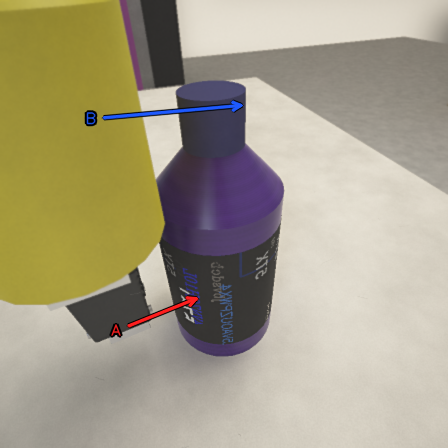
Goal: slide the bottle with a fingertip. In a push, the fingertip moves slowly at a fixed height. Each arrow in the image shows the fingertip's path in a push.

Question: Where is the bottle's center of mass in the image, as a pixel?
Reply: (220, 250)

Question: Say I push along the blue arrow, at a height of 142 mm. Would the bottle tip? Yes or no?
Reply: Yes
